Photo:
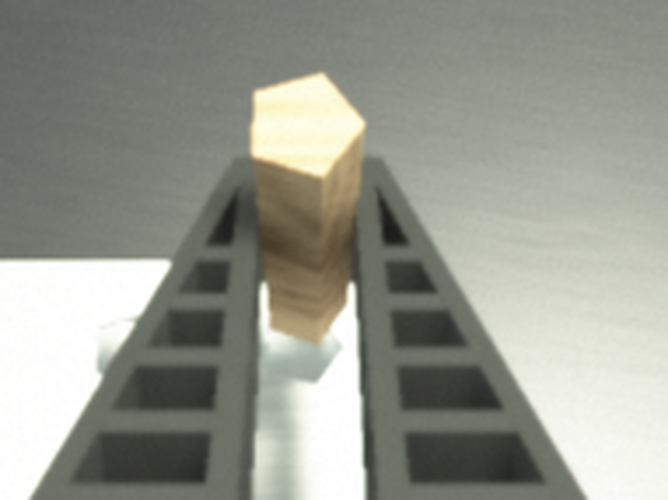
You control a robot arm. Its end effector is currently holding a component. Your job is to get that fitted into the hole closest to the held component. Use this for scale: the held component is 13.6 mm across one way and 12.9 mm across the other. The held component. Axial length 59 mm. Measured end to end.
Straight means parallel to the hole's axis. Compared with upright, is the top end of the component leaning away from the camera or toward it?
toward
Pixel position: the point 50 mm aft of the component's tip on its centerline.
(303, 161)
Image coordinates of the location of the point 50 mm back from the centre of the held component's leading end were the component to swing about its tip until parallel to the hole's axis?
(312, 141)
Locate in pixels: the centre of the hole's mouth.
(303, 347)
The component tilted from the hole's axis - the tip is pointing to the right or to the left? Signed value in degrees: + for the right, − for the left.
1
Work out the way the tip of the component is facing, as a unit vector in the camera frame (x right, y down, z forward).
[0.00, 0.47, 0.88]
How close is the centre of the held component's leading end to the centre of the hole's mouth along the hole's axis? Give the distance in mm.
13.6 mm
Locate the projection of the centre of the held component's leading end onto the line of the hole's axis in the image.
(304, 314)
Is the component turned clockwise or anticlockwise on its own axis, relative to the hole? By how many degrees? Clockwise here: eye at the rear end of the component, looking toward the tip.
Clockwise, 1 deg
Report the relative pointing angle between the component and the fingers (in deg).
57 deg
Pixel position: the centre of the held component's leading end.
(304, 305)
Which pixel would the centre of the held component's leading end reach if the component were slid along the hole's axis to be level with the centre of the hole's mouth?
(303, 338)
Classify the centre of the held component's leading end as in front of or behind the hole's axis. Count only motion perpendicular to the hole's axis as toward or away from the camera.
Behind
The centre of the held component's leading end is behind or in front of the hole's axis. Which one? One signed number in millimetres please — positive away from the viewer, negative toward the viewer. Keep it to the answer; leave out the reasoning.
1.6
